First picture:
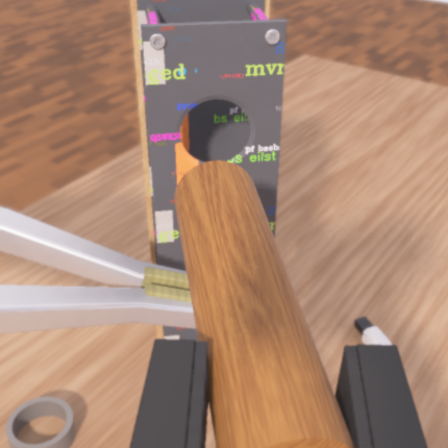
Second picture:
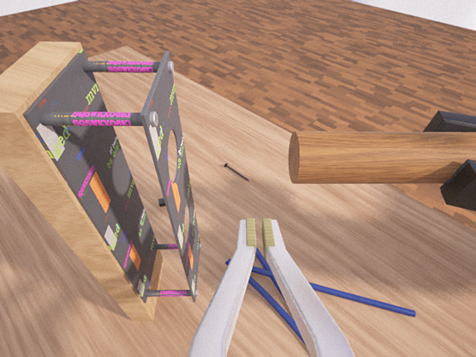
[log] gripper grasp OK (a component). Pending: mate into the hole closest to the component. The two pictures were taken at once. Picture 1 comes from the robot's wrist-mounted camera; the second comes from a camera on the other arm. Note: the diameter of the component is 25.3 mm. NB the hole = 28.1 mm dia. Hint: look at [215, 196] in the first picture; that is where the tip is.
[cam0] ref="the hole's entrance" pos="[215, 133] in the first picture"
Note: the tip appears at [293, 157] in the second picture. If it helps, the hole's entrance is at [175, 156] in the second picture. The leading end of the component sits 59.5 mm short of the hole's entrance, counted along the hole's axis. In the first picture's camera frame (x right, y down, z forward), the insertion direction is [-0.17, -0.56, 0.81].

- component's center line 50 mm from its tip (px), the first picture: [243, 301]
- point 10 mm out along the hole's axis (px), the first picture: [219, 144]
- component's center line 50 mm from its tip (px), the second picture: [394, 158]
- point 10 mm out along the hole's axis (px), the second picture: [194, 156]
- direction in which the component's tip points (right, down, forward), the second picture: [-1.00, 0.00, -0.03]
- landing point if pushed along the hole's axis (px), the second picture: [170, 157]
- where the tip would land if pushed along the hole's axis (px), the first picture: [193, 117]
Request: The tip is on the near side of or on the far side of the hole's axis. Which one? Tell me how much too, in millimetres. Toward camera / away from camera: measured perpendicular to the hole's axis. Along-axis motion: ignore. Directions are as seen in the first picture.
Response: near side, 9 mm
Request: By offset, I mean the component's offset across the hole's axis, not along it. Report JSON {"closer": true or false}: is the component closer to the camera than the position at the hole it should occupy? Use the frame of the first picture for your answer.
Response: {"closer": true}
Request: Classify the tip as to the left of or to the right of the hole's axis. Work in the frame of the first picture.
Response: left
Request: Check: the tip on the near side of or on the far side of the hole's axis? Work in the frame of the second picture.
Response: near side
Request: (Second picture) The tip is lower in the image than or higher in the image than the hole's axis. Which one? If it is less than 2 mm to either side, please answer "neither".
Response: neither
